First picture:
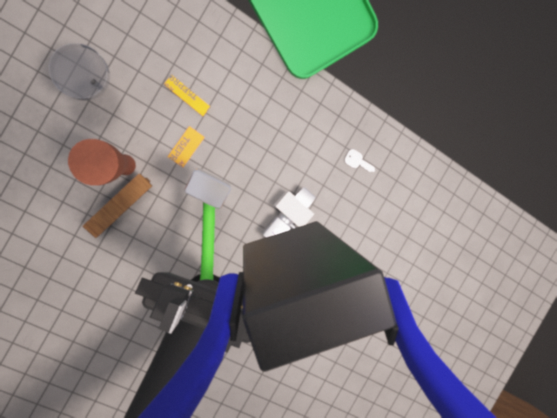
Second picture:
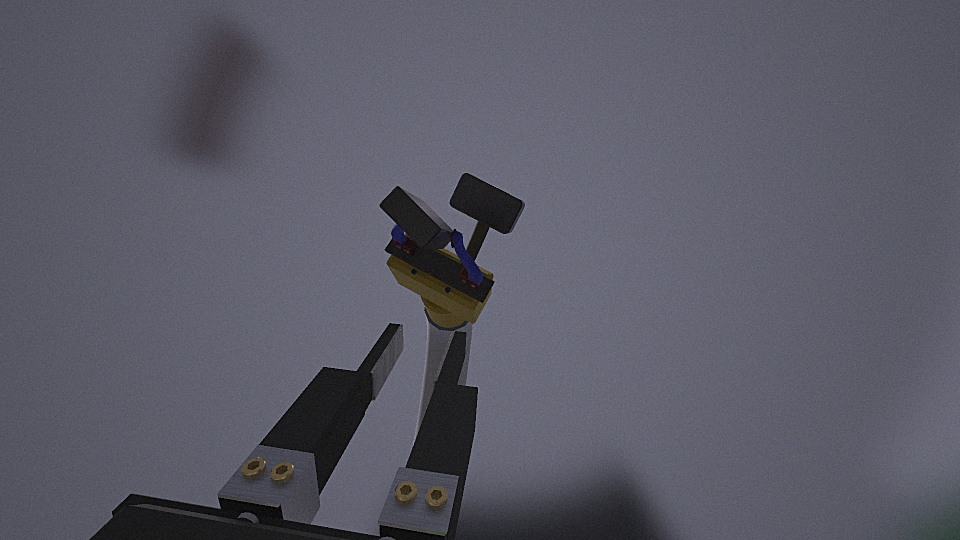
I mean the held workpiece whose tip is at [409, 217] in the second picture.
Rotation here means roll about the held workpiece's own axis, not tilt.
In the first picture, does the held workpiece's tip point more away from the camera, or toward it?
away
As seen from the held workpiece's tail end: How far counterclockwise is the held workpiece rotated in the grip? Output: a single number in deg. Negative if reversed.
18
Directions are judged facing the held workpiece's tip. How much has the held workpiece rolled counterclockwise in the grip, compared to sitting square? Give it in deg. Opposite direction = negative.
-18
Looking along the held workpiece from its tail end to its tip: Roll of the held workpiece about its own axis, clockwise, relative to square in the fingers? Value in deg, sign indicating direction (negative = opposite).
-18
